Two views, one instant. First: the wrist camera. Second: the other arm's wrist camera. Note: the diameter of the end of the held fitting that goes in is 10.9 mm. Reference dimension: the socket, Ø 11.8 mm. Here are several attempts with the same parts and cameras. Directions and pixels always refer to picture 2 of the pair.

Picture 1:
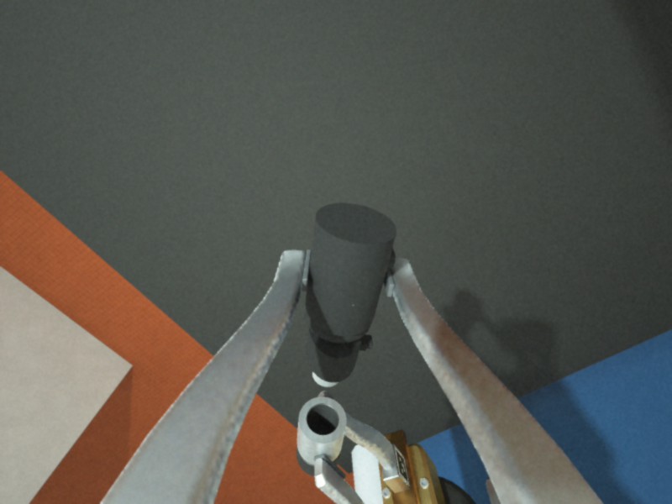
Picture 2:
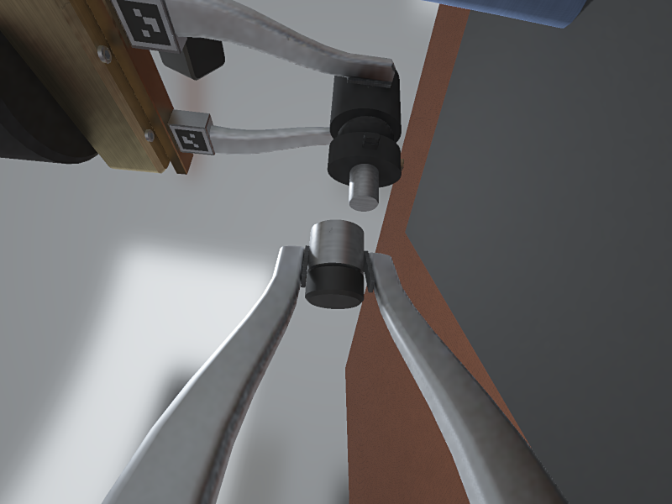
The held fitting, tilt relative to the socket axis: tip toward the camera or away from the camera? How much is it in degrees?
Away, 2.0°
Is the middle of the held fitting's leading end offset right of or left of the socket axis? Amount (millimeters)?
Right, 8.9 mm
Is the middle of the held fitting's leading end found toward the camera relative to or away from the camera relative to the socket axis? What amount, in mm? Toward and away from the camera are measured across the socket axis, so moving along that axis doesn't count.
Away, 1.2 mm
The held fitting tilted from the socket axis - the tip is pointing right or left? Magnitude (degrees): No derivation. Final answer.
Left, 1.1°
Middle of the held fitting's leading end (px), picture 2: (363, 204)
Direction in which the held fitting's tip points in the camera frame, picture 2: [-0.06, 0.91, -0.40]

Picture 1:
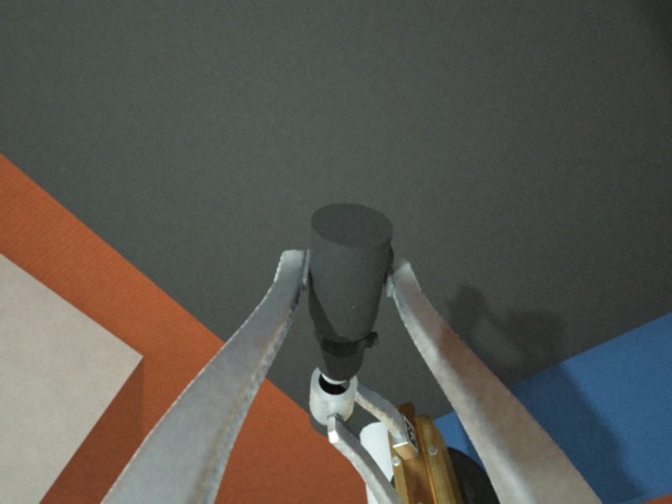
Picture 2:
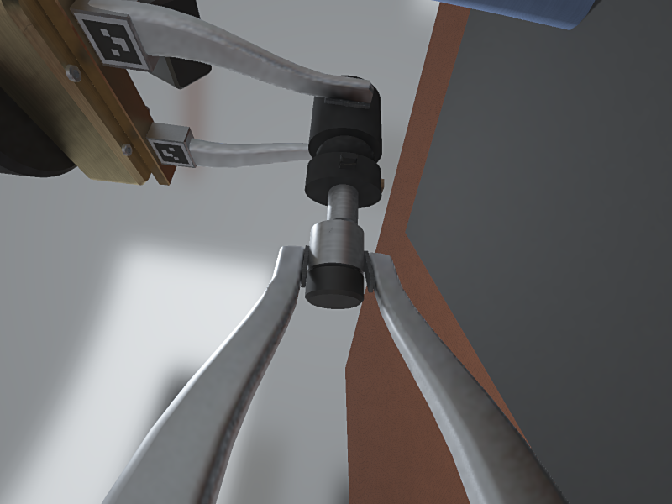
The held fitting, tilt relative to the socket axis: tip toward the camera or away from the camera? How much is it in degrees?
Toward, 0.7°
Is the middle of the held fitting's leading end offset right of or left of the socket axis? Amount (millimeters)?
Right, 1.5 mm
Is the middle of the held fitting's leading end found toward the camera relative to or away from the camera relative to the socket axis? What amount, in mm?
Toward, 0.1 mm
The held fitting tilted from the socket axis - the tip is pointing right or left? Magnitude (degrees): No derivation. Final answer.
Left, 0.2°
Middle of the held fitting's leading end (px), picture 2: (342, 226)
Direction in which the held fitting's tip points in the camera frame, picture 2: [-0.05, 0.89, -0.45]

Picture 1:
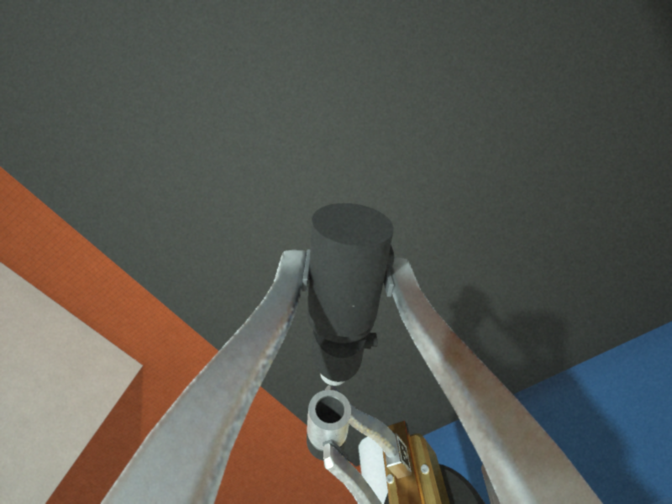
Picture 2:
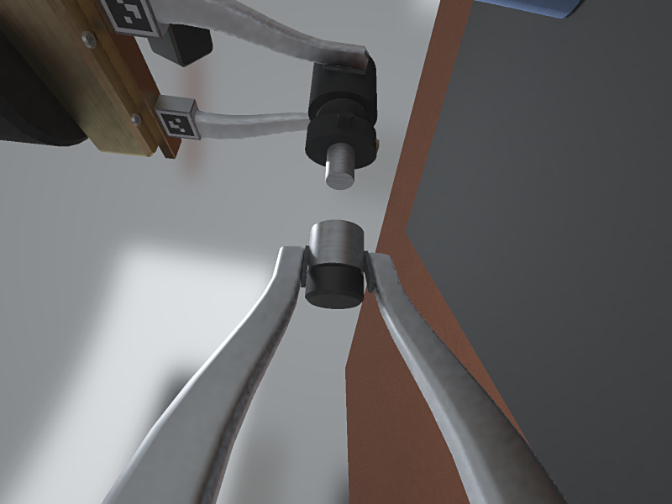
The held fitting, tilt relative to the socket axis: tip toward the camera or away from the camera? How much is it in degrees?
0.0°
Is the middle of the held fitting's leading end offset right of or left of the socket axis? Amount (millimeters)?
0.0 mm
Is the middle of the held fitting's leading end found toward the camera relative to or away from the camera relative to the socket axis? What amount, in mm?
0.0 mm
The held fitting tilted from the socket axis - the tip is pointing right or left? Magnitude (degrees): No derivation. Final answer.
0.0°
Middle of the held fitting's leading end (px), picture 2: (339, 181)
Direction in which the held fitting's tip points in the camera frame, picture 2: [-0.04, 0.90, -0.43]

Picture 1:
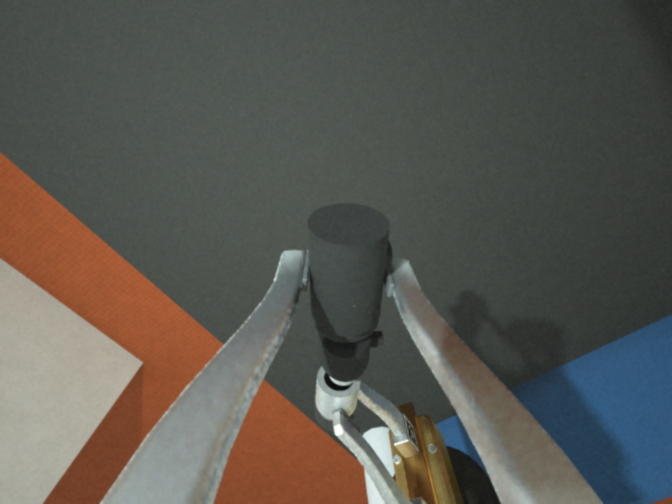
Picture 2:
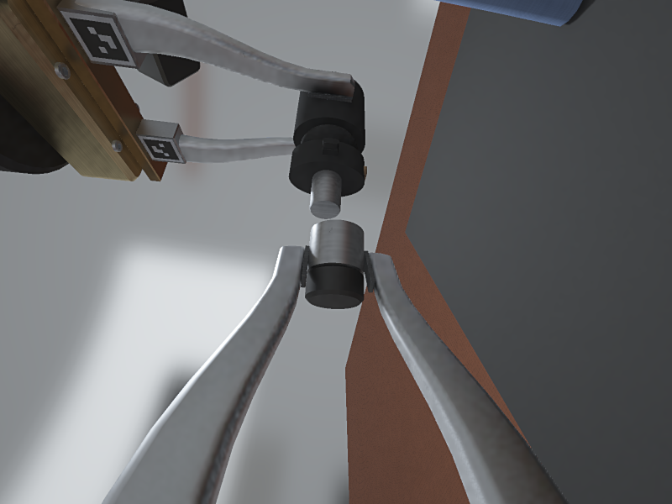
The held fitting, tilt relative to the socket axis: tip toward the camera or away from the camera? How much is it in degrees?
Toward, 4.1°
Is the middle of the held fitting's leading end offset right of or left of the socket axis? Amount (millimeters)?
Left, 4.7 mm
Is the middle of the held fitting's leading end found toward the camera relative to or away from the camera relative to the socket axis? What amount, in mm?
Toward, 1.1 mm
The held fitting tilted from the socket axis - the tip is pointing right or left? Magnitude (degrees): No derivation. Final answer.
Right, 0.3°
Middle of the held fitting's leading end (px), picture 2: (325, 210)
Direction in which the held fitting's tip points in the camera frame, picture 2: [-0.03, 0.87, -0.50]
